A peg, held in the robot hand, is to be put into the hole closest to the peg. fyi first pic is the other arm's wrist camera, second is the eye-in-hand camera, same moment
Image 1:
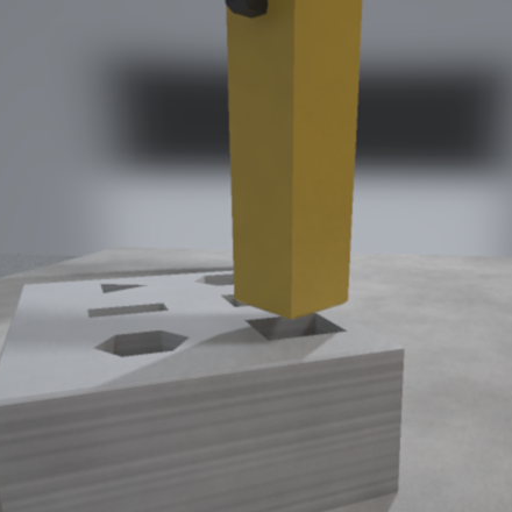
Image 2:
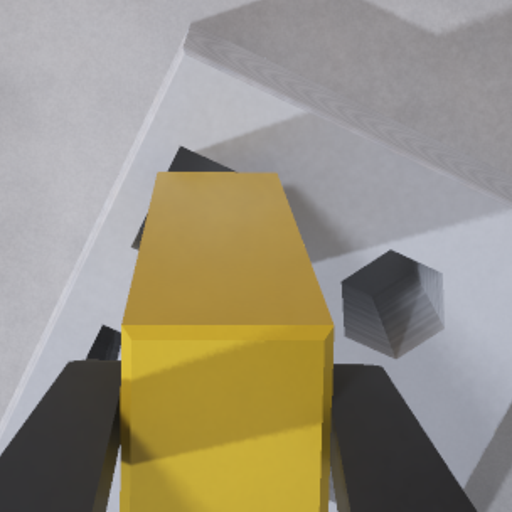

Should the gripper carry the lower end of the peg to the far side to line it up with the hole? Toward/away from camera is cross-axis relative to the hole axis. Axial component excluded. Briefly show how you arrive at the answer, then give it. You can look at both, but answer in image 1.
Image 1: tip at [291, 303], hole at [294, 325]
Image 2: tip at [216, 228], hole at [207, 220]
Let g be the gap along the axis, d the offset away from image 1's camera, and s the offset to the right in image 1
s ≈ -0.7 mm
In image 1 it looks 6.3 mm out along the axis: 0.96 g + 0.26 d = 6.3
In image 2 it looks 1.7 mm across the axis (right is positive): -0.68 d - 0.74 s = 1.7
Solving: g = 7.0 mm, d = -1.7 mm
So: yes
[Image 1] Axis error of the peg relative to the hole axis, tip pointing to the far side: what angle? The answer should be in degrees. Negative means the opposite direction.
3
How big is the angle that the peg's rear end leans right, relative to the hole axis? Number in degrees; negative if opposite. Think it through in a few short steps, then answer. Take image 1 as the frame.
Tip at [291, 303]
50 mm back along its center line: [293, 117]
If it were straight, that would be at [287, 117]
The difference has a component of 5.6 px right
At about 3.86 px/mm, that's 5.6 / 3.86 = 1.5 mm
Its rear end leans asin(1.5 / 50) = 2° that way, so its tip points left
So: 2
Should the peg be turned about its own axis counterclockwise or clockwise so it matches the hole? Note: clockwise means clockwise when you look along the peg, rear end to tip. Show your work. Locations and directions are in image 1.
Across its tip, its midline runs from [264, 310] to [316, 297]
Matched to the hole, that would run from [256, 306] to [324, 300]
So it's rolled about 24° counterclockwise
So: clockwise
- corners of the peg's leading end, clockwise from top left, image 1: [240, 302], [291, 290], [342, 304], [291, 319]
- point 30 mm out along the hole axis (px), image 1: [292, 222]
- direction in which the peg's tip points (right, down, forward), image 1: [-0.04, 0.93, 0.36]
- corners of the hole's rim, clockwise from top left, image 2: [180, 145], [285, 194], [235, 293], [130, 247]
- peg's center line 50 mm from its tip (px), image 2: [221, 322]
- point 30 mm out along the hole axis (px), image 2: [204, 276]
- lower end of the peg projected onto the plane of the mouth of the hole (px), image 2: [216, 217]
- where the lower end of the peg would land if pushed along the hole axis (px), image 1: [292, 327]
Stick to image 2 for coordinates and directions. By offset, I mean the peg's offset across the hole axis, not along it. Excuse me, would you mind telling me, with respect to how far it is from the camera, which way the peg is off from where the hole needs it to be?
Too near the camera
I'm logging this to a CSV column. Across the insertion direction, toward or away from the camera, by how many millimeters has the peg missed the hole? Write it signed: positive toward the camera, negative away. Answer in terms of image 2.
0.8
